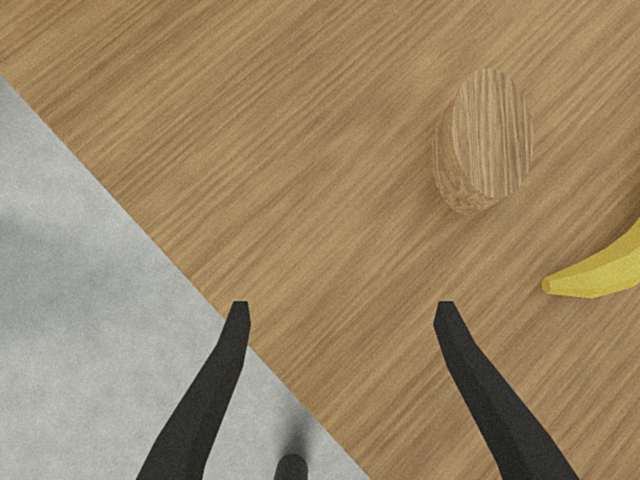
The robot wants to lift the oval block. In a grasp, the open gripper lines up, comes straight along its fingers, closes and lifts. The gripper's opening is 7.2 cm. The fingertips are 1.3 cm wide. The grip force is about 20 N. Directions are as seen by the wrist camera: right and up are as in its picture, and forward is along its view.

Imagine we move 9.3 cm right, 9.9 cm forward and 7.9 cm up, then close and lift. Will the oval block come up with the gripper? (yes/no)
yes

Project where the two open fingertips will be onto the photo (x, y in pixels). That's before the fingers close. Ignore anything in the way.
(422, 161) and (533, 161)
